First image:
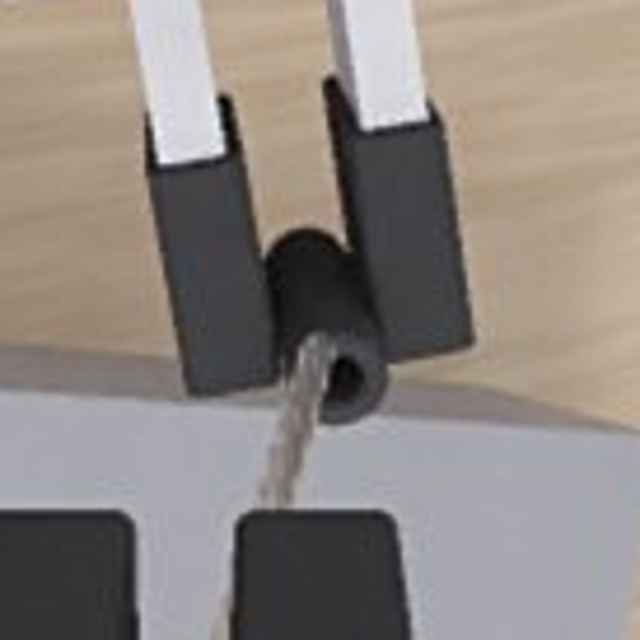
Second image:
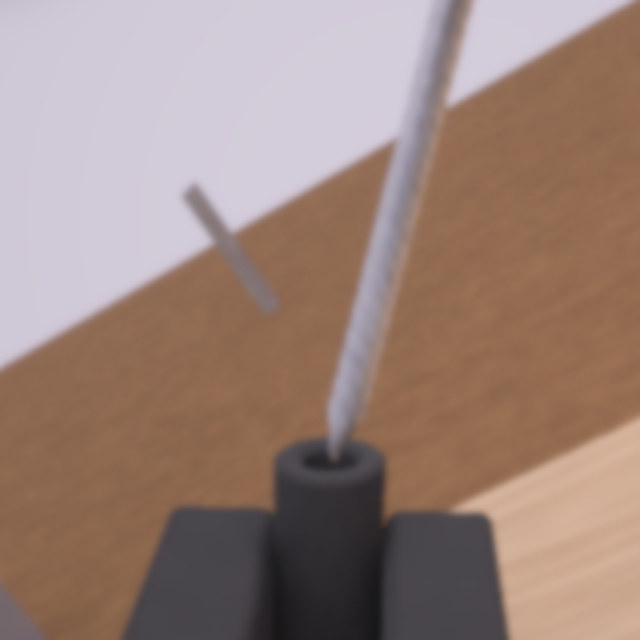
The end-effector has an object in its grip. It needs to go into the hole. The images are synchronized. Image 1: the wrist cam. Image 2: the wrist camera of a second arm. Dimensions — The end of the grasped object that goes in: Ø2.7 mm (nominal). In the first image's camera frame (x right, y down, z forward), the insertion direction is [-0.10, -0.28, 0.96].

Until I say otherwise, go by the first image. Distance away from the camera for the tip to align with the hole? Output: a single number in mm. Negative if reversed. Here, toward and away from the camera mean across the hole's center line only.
6
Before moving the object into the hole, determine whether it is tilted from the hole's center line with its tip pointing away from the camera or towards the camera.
away
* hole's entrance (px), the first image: (338, 381)
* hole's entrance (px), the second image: (329, 456)
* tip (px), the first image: (323, 330)
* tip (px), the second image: (334, 458)
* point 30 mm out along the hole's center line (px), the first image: (392, 567)
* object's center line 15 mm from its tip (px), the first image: (300, 409)
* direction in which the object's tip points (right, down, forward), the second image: [-0.25, 0.94, 0.23]
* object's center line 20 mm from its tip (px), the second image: (401, 201)
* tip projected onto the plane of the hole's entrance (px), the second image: (333, 491)
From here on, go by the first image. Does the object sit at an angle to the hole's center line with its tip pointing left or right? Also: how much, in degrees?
13° right
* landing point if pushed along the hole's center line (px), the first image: (320, 318)
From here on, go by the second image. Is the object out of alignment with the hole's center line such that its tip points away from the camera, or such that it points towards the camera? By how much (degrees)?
3° away
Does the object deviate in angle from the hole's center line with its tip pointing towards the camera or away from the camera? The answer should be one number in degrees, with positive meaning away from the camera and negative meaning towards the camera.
3
